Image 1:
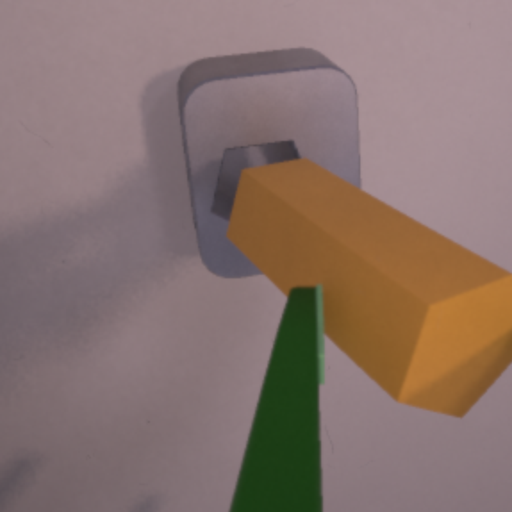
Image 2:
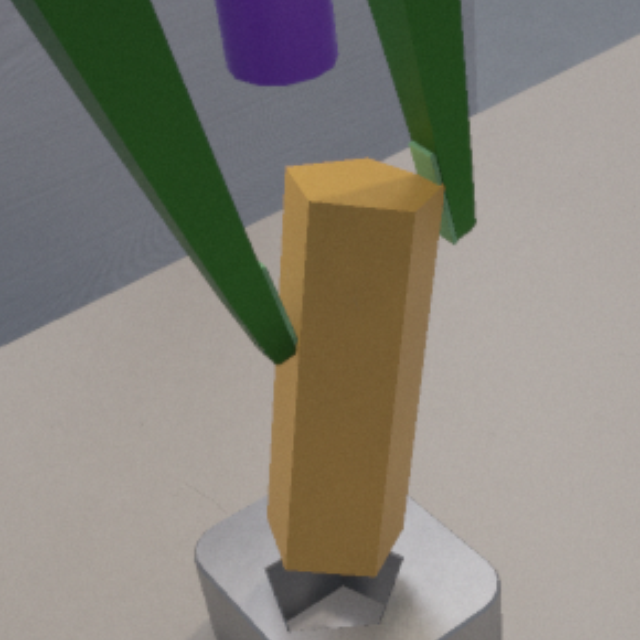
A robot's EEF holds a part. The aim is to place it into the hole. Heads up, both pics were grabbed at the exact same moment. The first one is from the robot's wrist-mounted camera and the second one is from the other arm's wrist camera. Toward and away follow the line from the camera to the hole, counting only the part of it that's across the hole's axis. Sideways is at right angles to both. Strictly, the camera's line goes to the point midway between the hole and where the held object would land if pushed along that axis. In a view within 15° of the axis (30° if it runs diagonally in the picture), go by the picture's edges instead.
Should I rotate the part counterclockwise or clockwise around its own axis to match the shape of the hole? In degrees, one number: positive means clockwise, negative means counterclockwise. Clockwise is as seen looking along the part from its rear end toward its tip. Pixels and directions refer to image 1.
-2.9
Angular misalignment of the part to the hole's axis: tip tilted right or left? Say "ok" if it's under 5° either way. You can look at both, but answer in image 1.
left
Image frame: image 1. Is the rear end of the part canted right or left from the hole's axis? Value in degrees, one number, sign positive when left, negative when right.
-13.9
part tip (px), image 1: [276, 208]
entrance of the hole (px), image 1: [263, 188]
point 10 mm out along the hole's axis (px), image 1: [268, 200]
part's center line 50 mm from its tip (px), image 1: [361, 273]
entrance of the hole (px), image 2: [334, 580]
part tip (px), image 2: [334, 536]
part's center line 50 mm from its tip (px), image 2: [349, 358]
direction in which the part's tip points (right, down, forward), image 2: [-0.11, 0.88, 0.46]
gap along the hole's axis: 15.3 mm
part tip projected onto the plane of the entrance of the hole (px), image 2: [340, 578]
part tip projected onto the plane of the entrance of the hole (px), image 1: [267, 189]
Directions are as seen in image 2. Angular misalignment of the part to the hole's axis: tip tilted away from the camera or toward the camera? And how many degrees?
toward, 8.8°
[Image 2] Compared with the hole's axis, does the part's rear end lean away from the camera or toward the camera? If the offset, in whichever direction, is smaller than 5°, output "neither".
away
